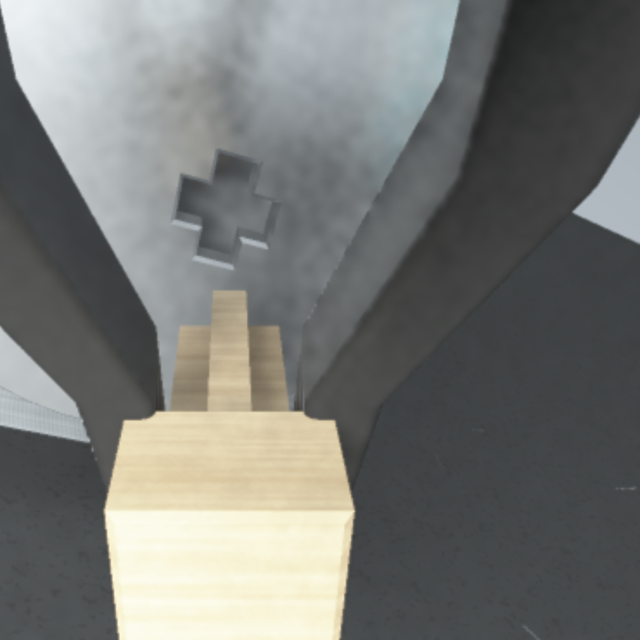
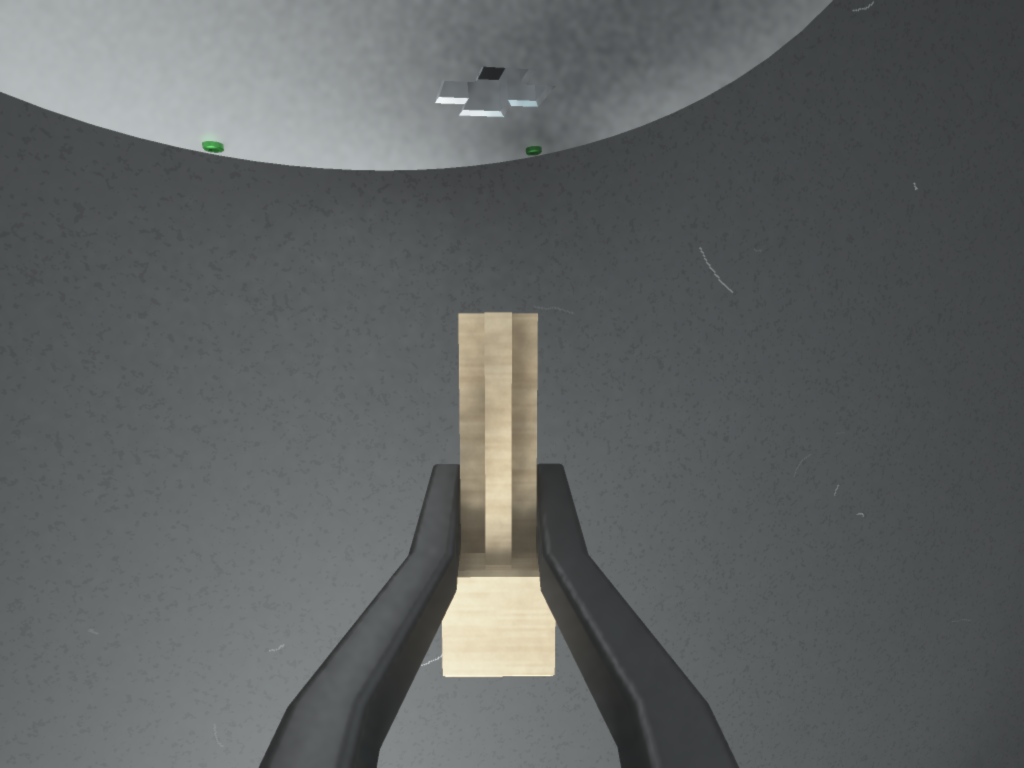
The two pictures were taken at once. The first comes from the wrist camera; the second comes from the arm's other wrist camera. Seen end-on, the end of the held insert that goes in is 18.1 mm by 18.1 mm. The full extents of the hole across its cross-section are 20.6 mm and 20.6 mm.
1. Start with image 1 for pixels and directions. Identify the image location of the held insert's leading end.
(229, 342)

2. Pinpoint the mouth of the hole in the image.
(226, 212)

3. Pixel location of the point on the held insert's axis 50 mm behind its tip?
(229, 472)

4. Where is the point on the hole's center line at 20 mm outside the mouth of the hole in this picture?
(232, 246)

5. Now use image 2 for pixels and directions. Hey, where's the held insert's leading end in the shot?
(498, 314)

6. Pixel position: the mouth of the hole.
(493, 94)

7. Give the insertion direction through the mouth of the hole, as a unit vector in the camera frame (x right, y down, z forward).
[-0.07, -0.98, -0.19]

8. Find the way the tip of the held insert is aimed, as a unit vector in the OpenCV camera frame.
[0.00, -0.99, -0.11]

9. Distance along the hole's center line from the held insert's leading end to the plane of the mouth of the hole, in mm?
43.4 mm

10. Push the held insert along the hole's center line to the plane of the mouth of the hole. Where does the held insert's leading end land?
(484, 112)

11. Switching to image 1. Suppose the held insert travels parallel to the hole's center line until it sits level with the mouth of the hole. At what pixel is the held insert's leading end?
(216, 255)

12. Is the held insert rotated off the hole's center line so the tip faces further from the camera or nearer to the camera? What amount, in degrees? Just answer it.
Further, 5°

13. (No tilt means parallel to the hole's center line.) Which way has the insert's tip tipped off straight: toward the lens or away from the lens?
Away from the lens, by 5°.

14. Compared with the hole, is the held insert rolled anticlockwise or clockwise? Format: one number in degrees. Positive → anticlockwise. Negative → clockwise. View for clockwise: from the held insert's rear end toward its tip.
15

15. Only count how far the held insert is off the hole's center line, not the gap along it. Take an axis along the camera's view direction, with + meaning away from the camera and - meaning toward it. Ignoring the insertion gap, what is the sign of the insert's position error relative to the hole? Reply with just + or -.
+

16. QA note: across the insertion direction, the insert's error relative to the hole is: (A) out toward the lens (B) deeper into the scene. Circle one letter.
B

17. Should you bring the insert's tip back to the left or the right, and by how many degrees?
The left, 3°

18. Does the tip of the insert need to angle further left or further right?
Further left

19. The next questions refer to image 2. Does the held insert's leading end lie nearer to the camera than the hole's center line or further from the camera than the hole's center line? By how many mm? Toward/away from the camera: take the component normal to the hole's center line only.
Further, 8.6 mm

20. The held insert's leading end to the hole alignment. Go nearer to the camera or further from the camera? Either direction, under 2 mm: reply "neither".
Nearer
